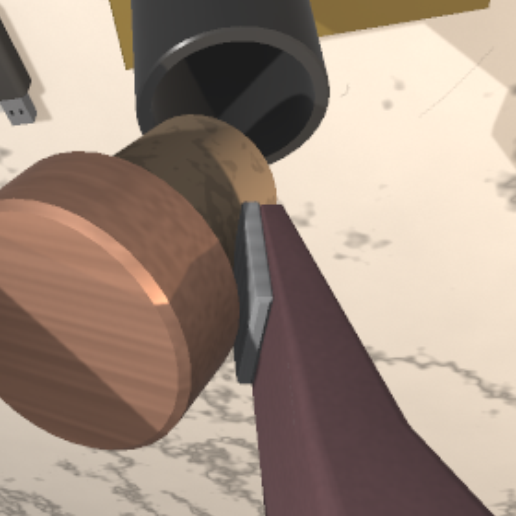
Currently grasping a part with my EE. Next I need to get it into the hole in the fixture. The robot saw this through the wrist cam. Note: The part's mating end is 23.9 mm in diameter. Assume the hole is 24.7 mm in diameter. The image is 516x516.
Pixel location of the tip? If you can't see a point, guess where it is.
(204, 186)
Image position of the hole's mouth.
(232, 107)
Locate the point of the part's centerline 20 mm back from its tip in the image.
(134, 256)
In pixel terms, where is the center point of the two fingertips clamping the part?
(92, 246)
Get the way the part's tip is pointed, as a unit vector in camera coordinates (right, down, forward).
[0.52, -0.49, 0.70]
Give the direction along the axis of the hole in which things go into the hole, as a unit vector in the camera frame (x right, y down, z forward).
[0.00, -0.77, 0.63]
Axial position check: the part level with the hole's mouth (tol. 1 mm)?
No
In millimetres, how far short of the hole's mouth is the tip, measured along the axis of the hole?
16.7 mm
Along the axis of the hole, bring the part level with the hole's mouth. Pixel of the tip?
(196, 106)
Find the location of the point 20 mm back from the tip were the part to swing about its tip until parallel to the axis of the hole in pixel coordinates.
(216, 300)
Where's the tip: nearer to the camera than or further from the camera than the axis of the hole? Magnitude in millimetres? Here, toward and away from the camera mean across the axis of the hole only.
1.2 mm nearer
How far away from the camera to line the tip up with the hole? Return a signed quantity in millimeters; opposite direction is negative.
1.2
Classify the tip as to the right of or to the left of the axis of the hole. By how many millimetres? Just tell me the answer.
5.3 mm left
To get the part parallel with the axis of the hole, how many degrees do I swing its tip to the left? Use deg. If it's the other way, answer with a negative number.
28.1
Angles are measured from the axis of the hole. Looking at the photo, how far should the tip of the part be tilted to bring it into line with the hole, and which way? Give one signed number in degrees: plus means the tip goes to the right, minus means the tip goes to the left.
-28.1°
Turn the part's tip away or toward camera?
toward
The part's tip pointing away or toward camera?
away
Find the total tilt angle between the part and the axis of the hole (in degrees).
34.7
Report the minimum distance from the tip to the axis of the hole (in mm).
5.4
